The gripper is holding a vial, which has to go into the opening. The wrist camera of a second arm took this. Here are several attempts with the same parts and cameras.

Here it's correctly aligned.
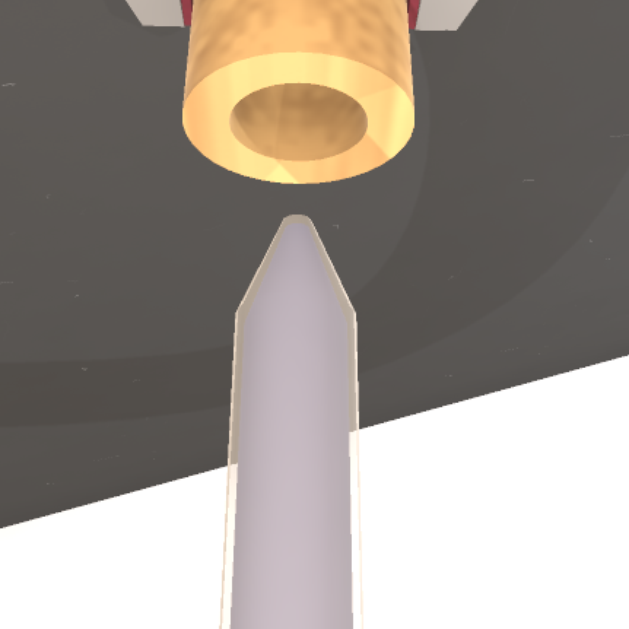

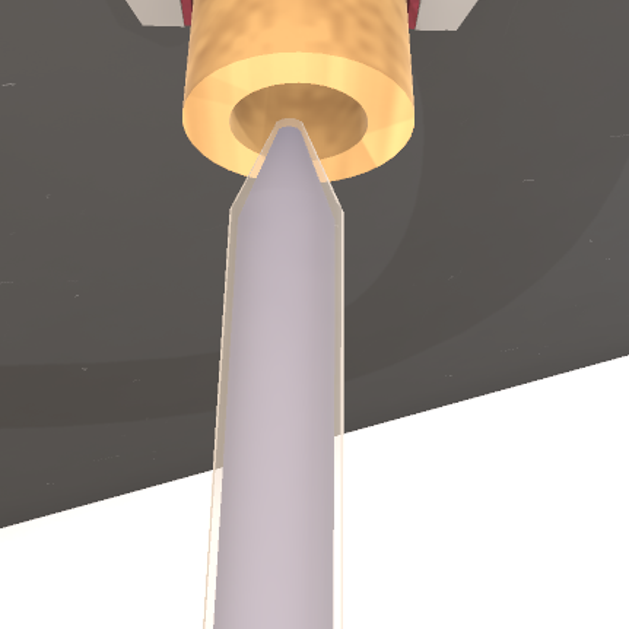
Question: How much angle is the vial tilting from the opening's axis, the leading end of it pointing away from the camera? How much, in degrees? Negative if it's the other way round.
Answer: -5
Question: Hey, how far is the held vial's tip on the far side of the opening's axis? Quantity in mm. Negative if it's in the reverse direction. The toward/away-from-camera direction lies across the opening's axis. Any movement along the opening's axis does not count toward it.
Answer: -1.7
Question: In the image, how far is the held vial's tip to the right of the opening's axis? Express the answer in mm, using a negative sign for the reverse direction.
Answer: -0.9
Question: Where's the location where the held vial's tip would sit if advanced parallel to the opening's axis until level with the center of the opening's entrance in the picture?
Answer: [289, 114]

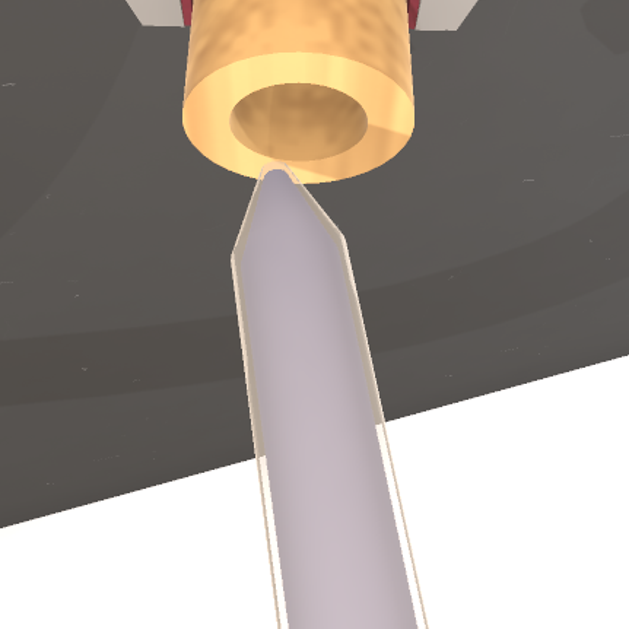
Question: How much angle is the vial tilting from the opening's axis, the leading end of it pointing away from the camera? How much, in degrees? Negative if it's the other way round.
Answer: +5
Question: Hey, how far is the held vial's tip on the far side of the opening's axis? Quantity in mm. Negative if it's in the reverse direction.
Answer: +0.4
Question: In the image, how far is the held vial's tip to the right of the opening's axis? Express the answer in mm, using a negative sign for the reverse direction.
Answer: -2.3
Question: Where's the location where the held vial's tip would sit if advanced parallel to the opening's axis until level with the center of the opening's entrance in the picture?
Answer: [275, 126]

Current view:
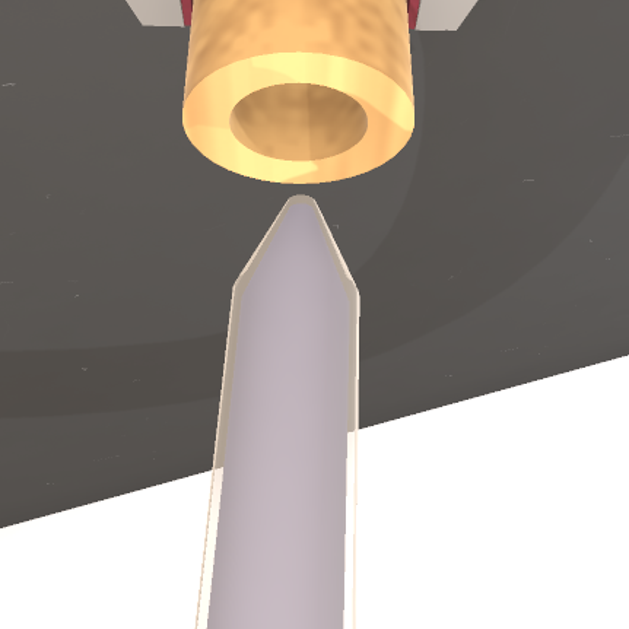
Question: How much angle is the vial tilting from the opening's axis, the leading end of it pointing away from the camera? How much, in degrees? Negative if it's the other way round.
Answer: +7
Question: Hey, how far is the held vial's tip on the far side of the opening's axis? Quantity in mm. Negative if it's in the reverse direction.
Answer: -3.9
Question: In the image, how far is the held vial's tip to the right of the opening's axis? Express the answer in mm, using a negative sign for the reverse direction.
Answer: +0.4
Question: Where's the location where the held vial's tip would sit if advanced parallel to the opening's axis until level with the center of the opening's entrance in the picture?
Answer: [302, 101]

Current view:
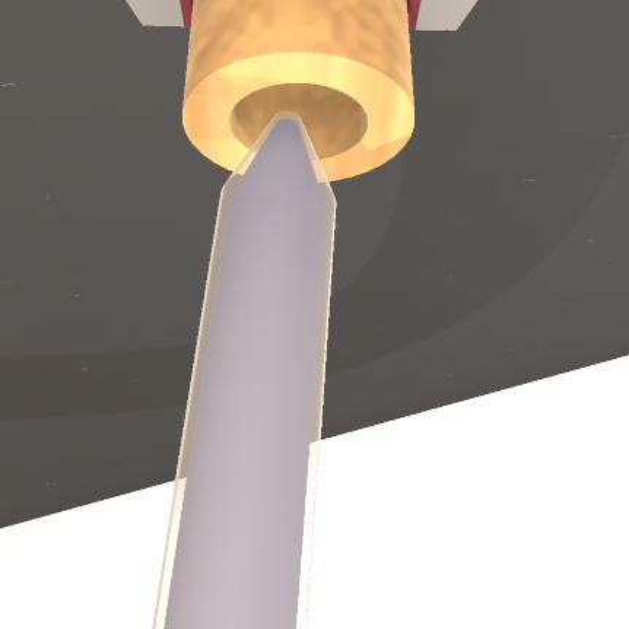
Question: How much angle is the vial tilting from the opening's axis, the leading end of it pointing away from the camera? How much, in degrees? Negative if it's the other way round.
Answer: +4
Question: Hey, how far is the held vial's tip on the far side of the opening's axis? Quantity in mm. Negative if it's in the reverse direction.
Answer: -2.3
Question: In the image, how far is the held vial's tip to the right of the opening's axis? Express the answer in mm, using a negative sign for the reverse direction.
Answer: -1.1
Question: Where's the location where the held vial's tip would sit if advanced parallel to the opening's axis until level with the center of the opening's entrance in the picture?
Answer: [287, 111]

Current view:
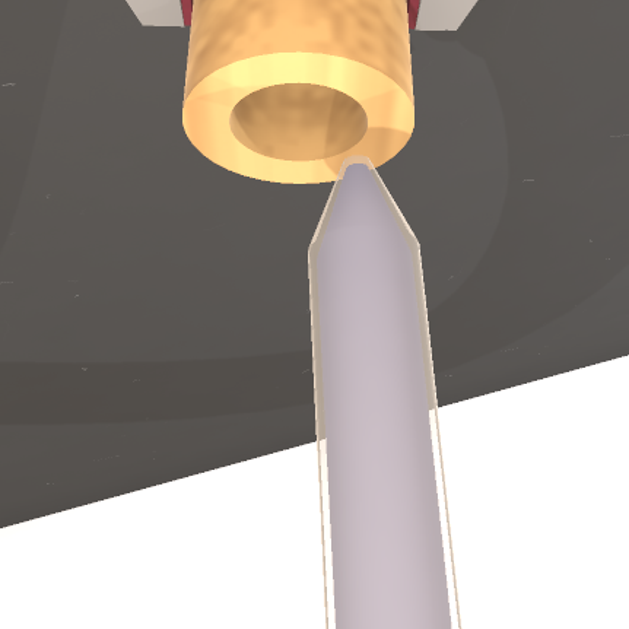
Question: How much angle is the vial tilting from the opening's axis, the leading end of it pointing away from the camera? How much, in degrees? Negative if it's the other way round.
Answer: -4
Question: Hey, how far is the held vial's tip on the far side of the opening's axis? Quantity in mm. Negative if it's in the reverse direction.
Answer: +2.3
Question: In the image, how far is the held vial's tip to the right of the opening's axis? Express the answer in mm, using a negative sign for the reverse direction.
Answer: +5.7
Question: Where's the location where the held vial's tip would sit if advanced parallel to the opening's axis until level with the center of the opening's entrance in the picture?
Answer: [355, 136]
